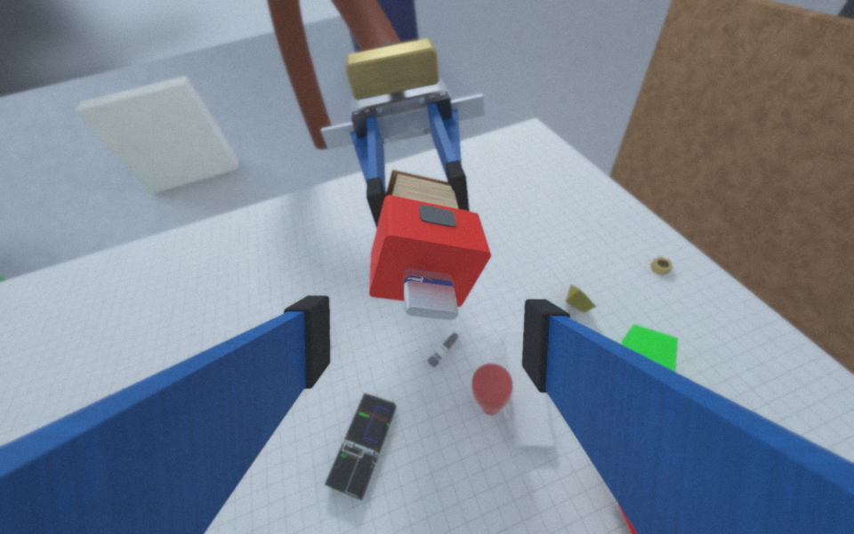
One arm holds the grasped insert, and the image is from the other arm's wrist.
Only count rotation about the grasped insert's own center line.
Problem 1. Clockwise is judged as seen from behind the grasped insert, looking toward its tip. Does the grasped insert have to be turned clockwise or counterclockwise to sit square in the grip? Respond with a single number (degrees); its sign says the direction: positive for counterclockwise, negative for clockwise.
-26
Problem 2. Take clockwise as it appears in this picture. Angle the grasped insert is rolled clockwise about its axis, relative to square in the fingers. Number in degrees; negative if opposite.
+26
